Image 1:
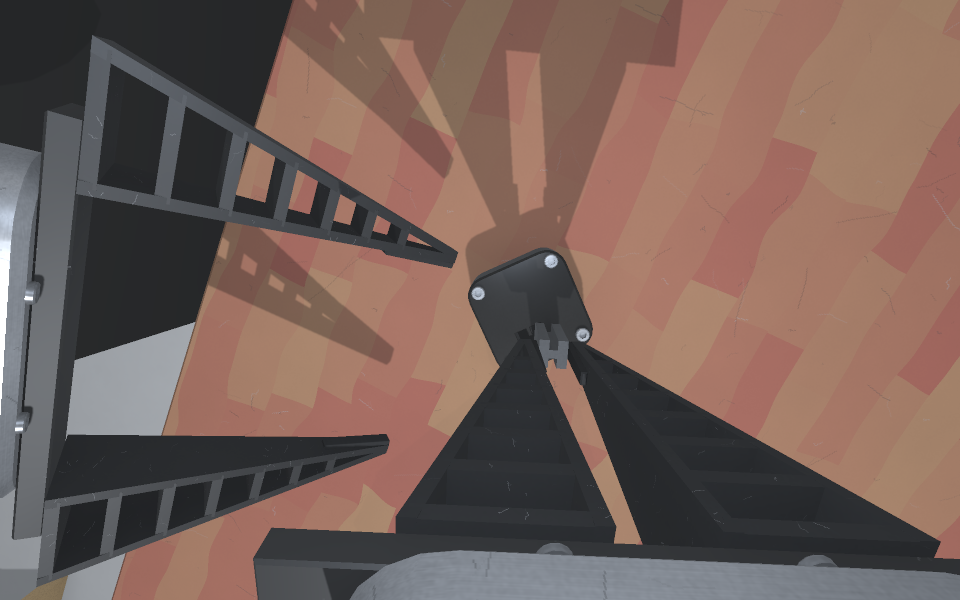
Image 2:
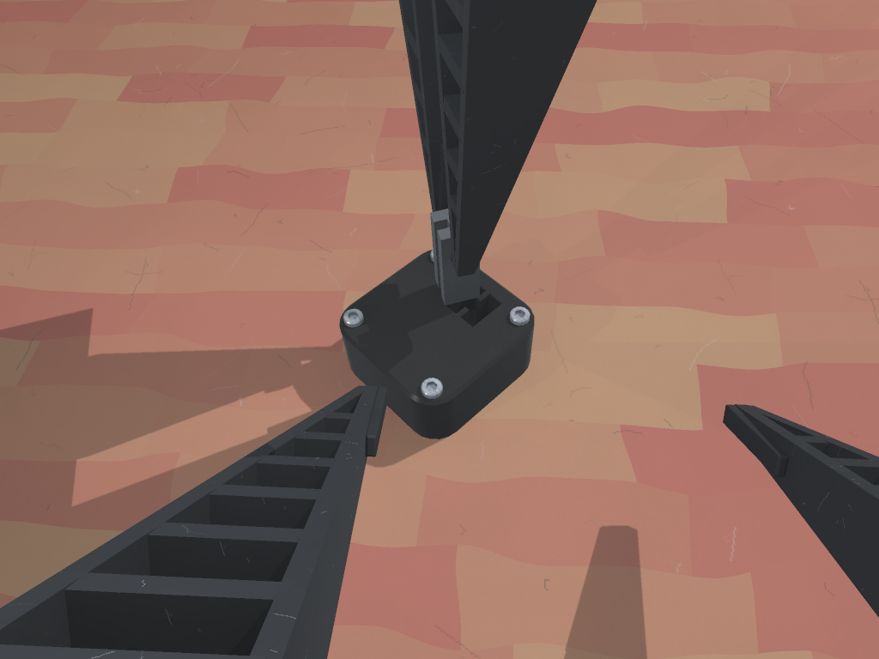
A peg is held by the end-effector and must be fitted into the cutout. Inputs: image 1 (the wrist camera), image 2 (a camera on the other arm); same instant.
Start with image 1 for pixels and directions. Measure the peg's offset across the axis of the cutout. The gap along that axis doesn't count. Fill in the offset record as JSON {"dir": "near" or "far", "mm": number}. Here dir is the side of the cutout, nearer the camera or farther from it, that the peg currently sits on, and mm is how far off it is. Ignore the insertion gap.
{"dir": "near", "mm": 1.2}
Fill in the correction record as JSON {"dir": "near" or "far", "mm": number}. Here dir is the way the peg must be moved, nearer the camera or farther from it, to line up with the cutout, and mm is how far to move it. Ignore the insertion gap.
{"dir": "far", "mm": 1.2}
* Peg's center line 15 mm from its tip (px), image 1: (550, 345)
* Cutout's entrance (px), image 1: (533, 340)
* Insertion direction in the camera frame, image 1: [0.07, -0.18, 0.98]
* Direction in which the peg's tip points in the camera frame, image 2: [0.04, 0.59, 0.81]
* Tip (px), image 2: (457, 287)
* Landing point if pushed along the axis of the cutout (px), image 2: (457, 292)
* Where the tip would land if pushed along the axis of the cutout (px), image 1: (546, 334)
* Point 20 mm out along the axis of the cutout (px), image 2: (472, 256)
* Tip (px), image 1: (546, 335)
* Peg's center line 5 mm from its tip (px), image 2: (456, 276)
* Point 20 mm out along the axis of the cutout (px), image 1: (536, 354)
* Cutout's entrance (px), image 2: (472, 303)
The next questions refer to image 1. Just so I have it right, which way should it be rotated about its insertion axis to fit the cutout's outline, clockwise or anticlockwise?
Anticlockwise
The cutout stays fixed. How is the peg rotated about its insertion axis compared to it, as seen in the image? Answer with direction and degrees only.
clockwise 27.5 degrees
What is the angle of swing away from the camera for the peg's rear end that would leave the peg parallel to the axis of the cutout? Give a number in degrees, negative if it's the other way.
+0.3
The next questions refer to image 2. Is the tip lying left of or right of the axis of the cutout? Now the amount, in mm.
4.4 mm left
